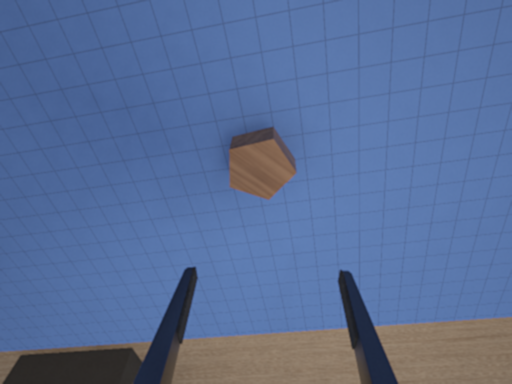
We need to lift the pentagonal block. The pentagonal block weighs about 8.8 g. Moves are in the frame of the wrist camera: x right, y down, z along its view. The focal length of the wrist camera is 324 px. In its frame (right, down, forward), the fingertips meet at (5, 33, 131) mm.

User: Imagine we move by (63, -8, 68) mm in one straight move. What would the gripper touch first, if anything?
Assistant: Nothing
